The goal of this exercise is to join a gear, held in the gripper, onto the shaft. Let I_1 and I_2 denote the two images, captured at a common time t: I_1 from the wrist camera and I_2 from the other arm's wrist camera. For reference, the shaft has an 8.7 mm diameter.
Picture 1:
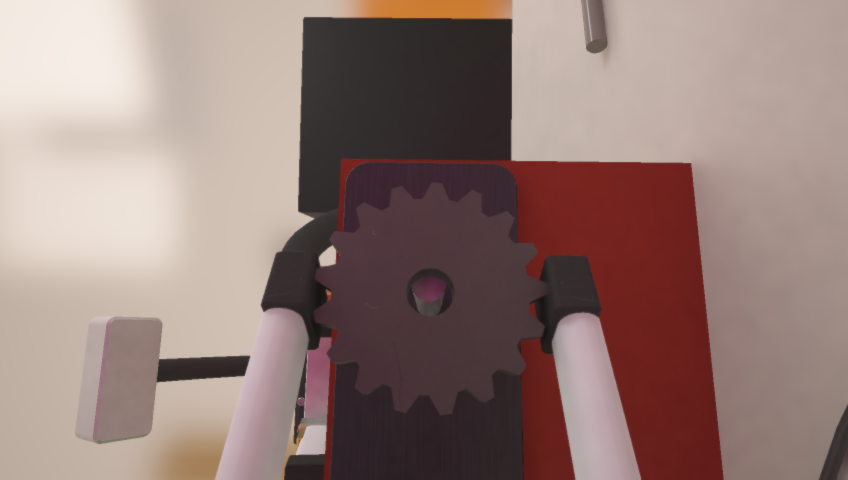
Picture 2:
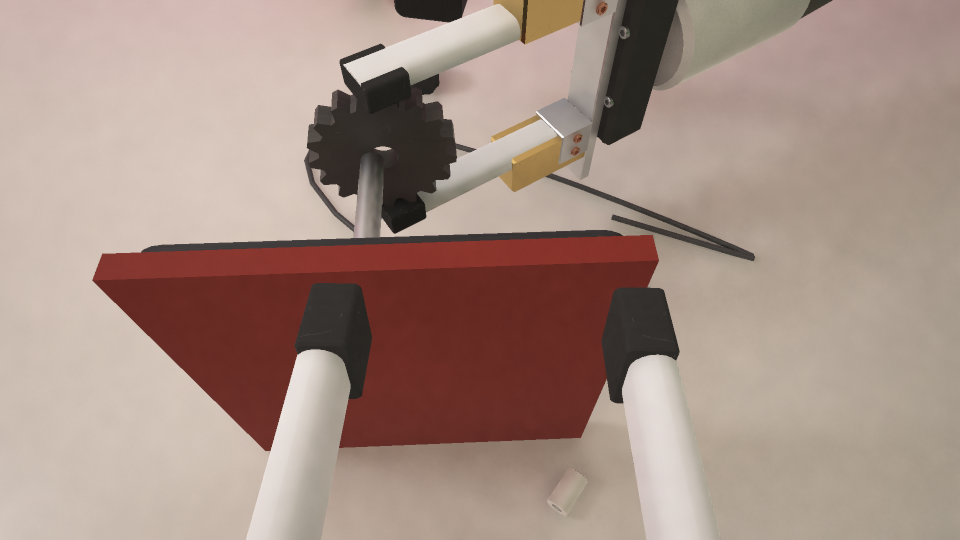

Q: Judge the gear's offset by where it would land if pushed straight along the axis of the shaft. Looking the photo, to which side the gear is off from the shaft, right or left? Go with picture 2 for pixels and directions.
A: Right
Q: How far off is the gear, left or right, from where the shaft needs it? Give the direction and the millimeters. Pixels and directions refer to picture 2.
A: 3.7 mm right
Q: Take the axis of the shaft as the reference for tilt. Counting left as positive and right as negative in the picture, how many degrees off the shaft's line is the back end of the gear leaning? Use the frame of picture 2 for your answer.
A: 3°
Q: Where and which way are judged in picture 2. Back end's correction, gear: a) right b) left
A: a
